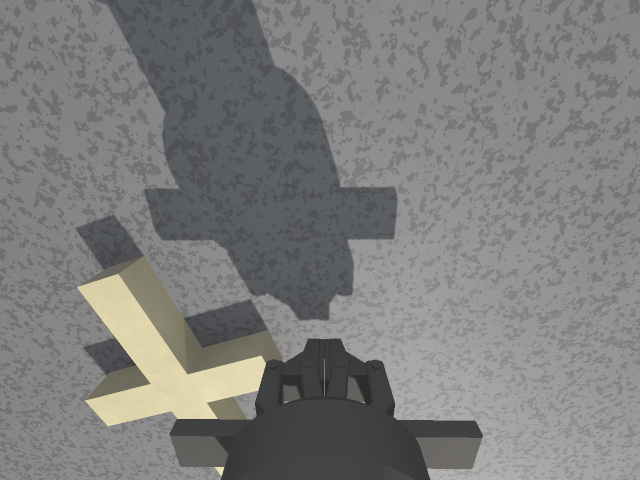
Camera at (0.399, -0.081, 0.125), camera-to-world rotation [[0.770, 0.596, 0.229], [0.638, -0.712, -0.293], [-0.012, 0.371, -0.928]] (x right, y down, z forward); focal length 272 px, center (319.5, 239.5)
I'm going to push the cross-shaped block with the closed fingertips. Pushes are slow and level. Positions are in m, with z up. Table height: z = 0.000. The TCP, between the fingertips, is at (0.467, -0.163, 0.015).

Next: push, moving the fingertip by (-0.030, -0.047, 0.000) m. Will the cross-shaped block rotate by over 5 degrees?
No.

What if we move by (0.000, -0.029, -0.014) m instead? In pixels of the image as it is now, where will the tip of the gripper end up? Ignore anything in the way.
(293, 362)

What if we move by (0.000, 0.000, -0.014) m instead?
(324, 332)

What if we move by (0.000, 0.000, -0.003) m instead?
(324, 346)
